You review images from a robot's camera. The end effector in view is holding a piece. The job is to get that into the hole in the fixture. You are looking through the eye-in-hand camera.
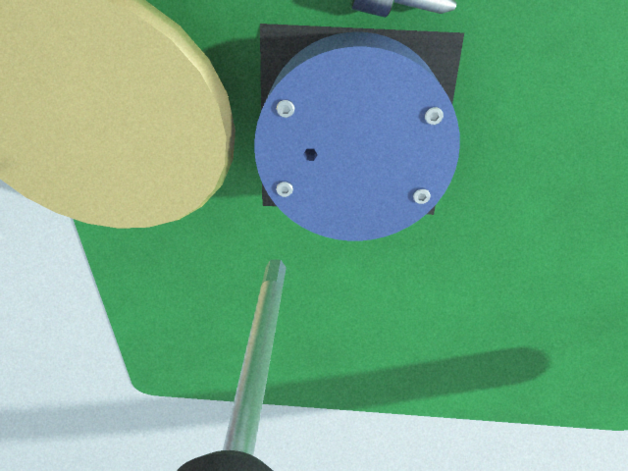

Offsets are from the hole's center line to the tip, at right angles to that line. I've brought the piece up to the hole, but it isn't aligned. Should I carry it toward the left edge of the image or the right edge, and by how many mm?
The right edge, 5 mm
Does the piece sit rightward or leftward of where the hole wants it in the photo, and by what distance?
Leftward, 5 mm
